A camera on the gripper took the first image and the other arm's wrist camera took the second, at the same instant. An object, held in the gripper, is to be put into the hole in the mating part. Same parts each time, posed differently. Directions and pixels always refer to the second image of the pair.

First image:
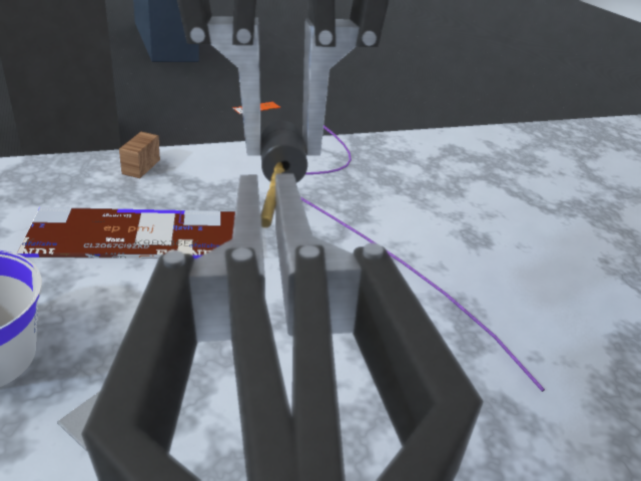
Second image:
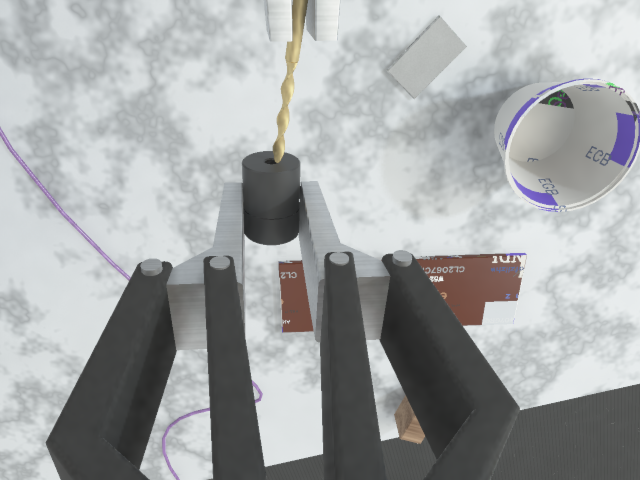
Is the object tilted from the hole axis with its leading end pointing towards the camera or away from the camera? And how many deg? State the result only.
Away, 9.2°

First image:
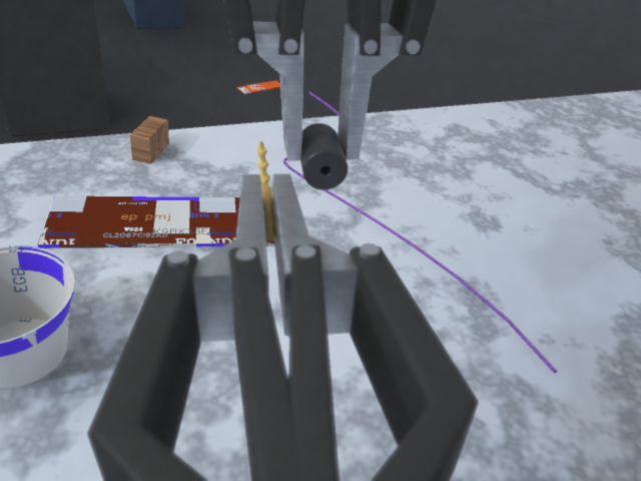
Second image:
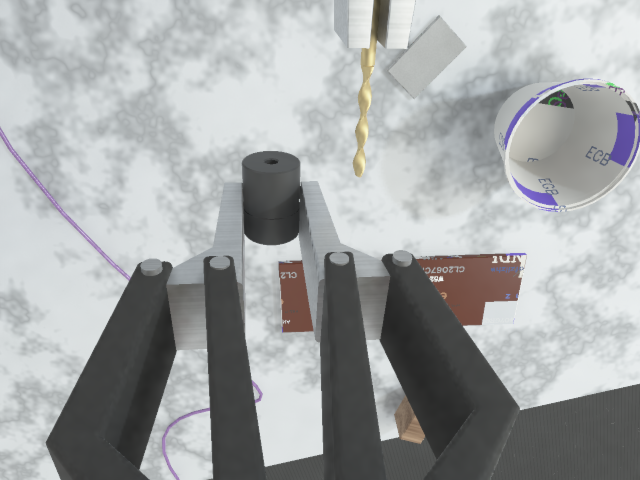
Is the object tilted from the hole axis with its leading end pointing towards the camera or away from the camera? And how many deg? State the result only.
Towards, 0.2°

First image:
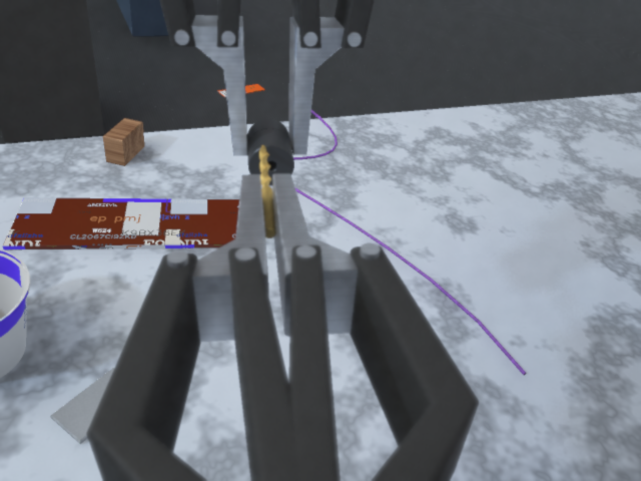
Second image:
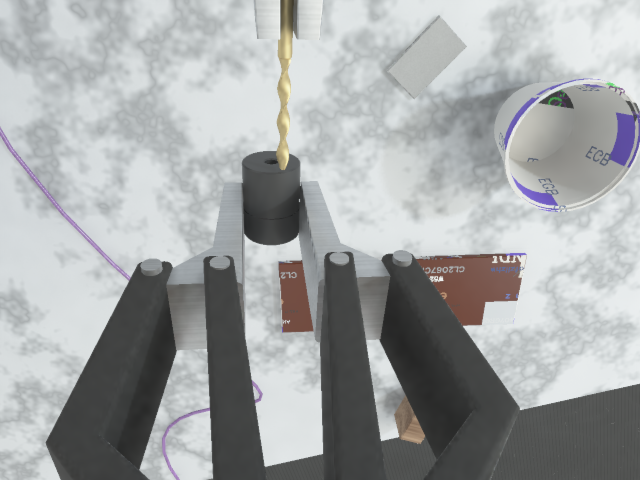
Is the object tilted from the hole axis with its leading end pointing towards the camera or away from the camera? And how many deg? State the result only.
Away, 1.5°
